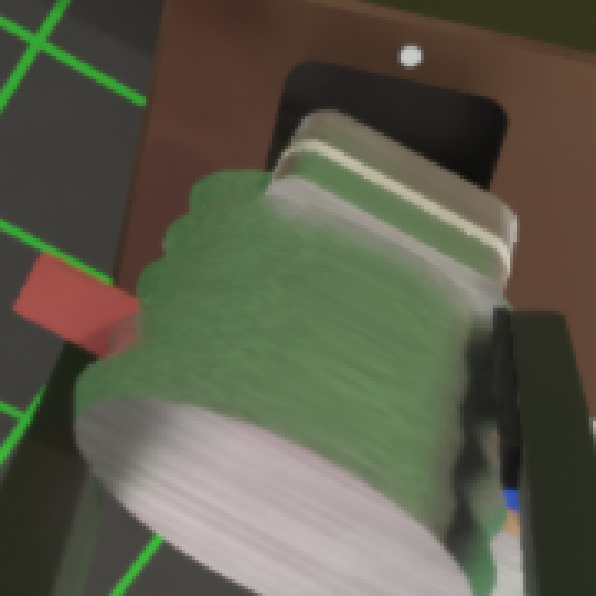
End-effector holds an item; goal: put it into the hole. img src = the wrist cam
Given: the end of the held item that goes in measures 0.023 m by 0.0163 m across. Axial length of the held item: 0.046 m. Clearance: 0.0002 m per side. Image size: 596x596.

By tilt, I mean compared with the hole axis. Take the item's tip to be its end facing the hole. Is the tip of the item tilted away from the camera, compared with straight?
Yes

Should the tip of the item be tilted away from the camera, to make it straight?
No

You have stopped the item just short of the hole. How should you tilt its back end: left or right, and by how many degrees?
Right, 9°

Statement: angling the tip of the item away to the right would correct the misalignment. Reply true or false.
false

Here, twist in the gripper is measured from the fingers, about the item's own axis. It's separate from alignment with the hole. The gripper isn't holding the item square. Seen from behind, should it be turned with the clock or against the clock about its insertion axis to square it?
It should be turned against the clock.

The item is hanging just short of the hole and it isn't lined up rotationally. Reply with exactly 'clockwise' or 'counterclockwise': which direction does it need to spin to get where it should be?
counterclockwise

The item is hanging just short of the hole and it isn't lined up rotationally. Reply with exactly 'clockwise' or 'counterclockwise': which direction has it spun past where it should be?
clockwise
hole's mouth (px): (385, 149)
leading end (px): (384, 217)
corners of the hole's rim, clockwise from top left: (290, 54), (515, 103), (474, 239), (258, 194)
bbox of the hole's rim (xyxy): [258, 54, 515, 239]
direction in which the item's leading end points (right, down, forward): [0.14, -0.40, 0.91]
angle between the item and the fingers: 9°
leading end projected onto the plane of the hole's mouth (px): (386, 150)
